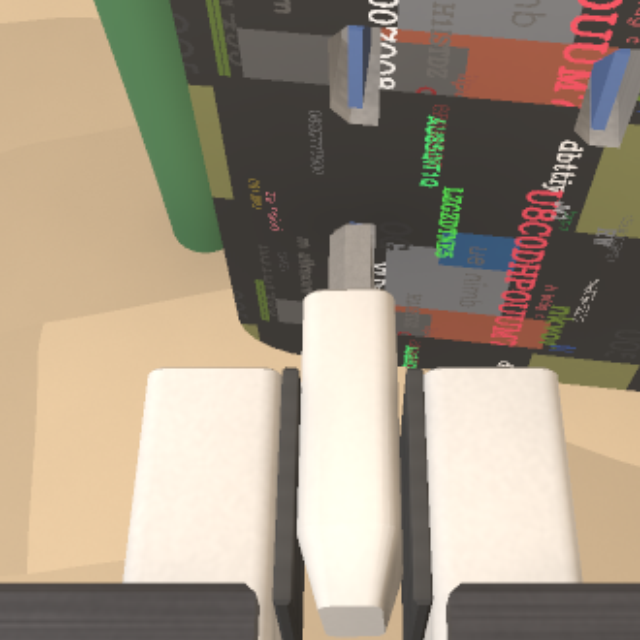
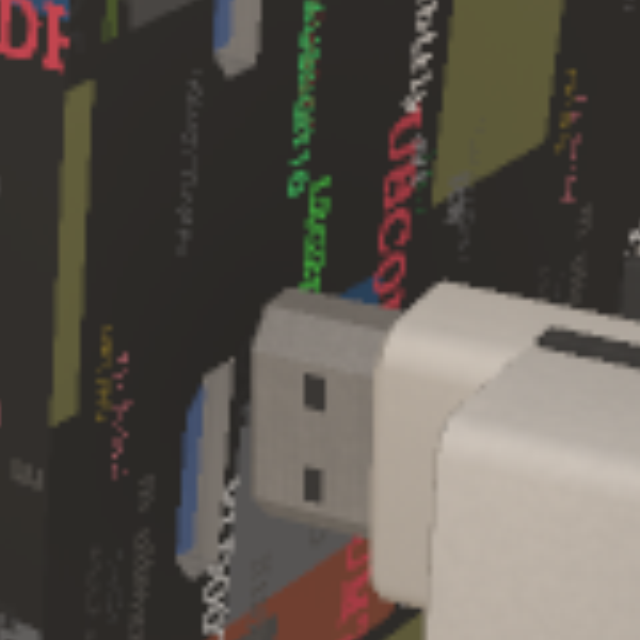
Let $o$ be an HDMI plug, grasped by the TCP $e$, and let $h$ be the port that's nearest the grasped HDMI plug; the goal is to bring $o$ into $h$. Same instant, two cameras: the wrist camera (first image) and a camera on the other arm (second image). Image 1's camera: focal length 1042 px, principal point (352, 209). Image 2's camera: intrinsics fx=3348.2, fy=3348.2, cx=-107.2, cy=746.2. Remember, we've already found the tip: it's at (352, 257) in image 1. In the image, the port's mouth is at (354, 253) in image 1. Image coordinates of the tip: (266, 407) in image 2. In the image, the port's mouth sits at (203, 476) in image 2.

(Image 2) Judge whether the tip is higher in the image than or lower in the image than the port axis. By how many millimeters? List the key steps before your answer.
Tip at (266, 407), port at (203, 476)
Gap along the axis ≈ 3.9 mm
Pushed straight in, it lands at (212, 387)
Its miss has a component of 86.2 px up in the image
Scale that way ≈ 16.62 px/mm
Offset = 86.2 / 16.62 = 5.2 mm
So: Higher, 5.2 mm
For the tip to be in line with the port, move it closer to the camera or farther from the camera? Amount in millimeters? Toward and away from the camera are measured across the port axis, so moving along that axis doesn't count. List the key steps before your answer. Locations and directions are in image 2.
Image 2: tip at (266, 407), port at (203, 476)
Image 1: tip at (352, 257), port at (354, 253)
Let g be the gap along the axis, d the offset away from image 2's camera, and s the offset downward in image 2
s ≈ -5.2 mm
In image 2 it looks 2.0 mm out along the axis: 0.88 g + 0.48 d + 0.01 s = 2.0
In image 1 it looks -0.2 mm across the axis (right is positive): 0.88 d - 0.47 s = -0.2
Solving: g = 4.0 mm, d = -3.0 mm
So: Farther, 3.0 mm
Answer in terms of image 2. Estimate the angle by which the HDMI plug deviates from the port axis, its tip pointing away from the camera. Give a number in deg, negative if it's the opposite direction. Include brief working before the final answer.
Tip at (266, 407)
10 mm back along its center line: (420, 443)
If it were straight, that would be at (409, 459)
The difference has a component of 5.2 px farther from the camera
At about 7.46 px/mm, that's 5.2 / 7.46 = 0.7 mm
Its back end leans asin(0.7 / 10) = 4° that way, so its tip points closer to the camera
So: -4
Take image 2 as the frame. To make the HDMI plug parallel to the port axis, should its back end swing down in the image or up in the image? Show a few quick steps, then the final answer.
Tip at (266, 407)
10 mm back along its center line: (420, 443)
If it were straight, that would be at (409, 459)
The difference has a component of 18.2 px up in the image
At about 17.39 px/mm, that's 18.2 / 17.39 = 1.0 mm
Its back end leans asin(1.0 / 10) = 6° that way, so its tip points down in the image
So: Down
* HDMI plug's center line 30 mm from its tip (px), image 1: (352, 522)
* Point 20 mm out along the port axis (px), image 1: (334, 412)
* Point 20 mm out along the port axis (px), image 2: (487, 584)
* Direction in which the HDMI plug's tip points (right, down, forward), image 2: [-0.84, -0.26, 0.48]
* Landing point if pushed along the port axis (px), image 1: (356, 228)
